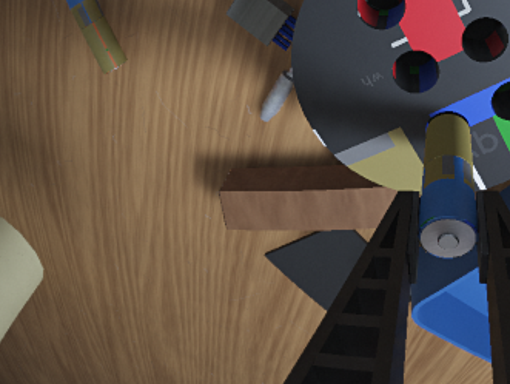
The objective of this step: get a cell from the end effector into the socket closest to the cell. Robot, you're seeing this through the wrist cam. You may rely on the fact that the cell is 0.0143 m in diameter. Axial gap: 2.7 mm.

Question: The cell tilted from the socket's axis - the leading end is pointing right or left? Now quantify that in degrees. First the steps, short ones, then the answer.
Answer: Leading end at (448, 132)
50 mm back along its center line: (448, 239)
If it were straight, that would be at (465, 237)
The difference has a component of 17.2 px left
At about 4.28 px/mm, that's 17.2 / 4.28 = 4.0 mm
Its tail end leans asin(4.0 / 50) = 5° that way, so its leading end points right
So: Right, 5°
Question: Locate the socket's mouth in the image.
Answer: (447, 130)
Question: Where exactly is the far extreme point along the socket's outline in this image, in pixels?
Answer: (450, 148)
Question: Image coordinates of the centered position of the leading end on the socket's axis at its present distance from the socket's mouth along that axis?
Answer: (448, 134)
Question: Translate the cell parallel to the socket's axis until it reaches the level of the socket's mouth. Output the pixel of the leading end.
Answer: (447, 128)
